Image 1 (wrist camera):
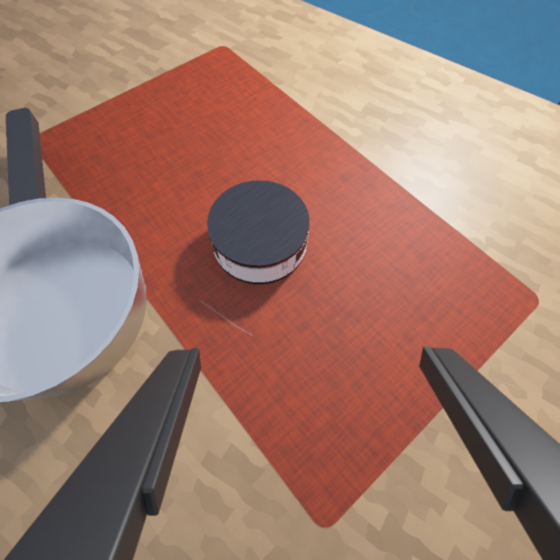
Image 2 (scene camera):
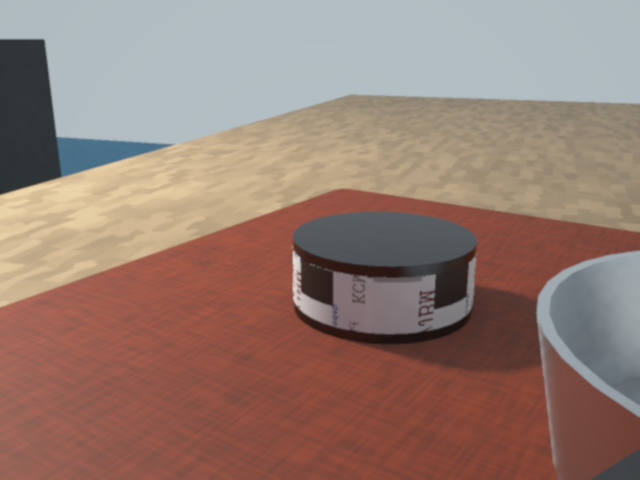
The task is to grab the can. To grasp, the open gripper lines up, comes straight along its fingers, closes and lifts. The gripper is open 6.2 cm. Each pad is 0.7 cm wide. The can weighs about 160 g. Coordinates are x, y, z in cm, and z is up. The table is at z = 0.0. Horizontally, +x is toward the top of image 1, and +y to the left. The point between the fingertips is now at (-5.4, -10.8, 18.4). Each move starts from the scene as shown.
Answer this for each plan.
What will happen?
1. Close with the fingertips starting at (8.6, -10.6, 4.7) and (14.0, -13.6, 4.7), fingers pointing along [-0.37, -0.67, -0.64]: The fingers miss it, and close on air.
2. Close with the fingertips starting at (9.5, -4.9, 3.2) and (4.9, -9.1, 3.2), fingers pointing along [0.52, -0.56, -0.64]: A finger hits the can on the way in.
